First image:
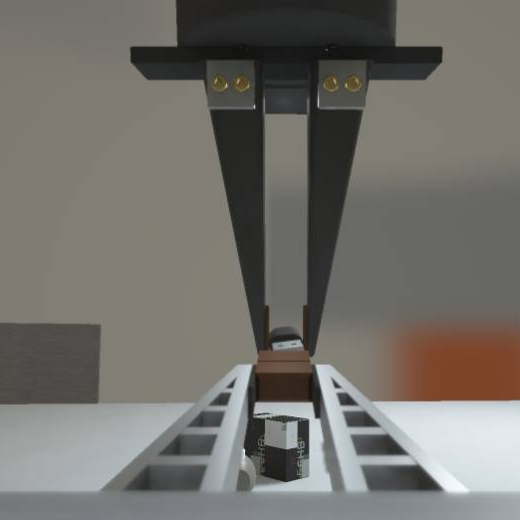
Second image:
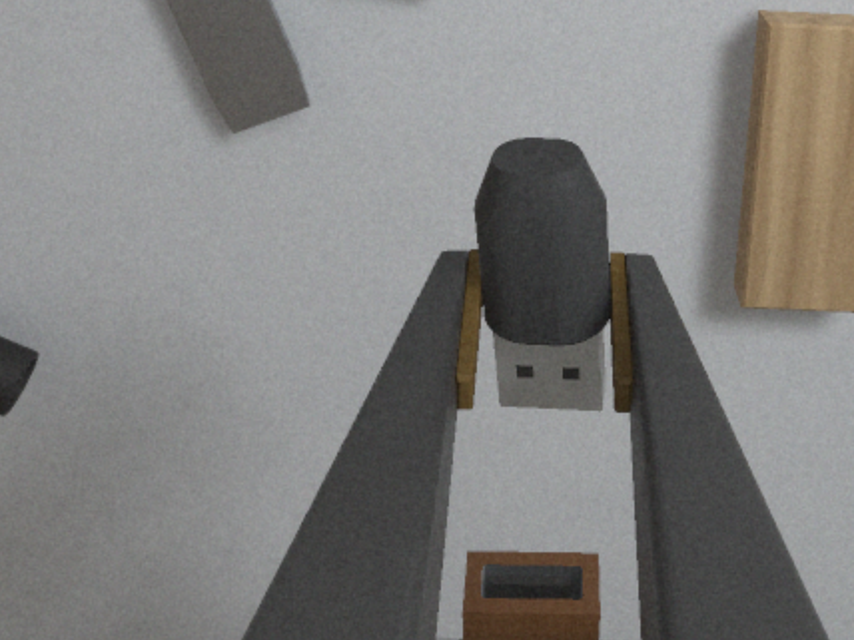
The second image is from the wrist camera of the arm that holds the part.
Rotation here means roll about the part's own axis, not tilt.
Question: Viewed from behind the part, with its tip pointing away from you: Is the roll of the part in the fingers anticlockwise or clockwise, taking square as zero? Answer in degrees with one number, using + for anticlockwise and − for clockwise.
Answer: -7
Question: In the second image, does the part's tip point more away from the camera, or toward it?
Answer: Away
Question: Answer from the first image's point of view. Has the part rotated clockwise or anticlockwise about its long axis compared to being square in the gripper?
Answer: Anticlockwise
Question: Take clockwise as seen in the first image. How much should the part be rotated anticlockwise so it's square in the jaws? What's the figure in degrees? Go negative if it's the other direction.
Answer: -7
